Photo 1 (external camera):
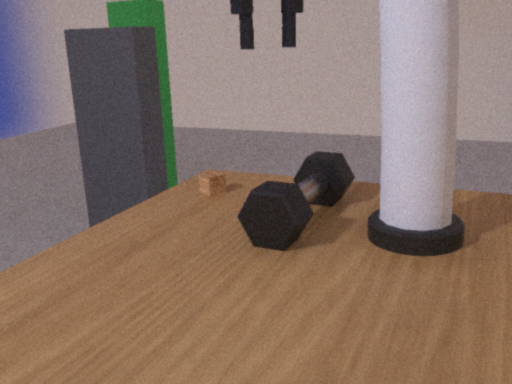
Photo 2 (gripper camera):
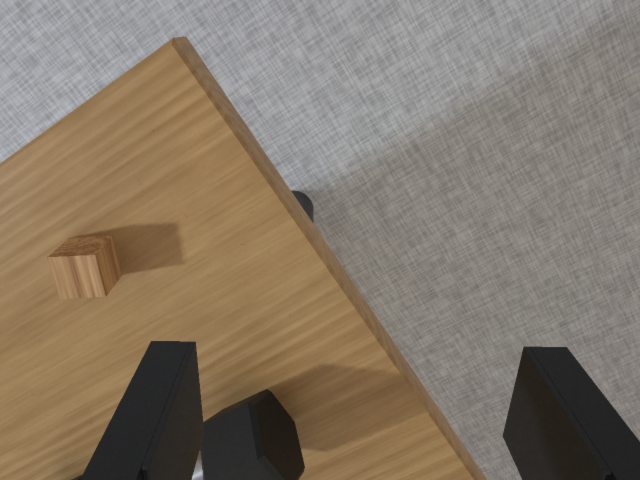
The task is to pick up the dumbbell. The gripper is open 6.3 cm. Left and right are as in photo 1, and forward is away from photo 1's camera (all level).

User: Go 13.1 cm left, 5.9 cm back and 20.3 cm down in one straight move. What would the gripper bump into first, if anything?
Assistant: The table
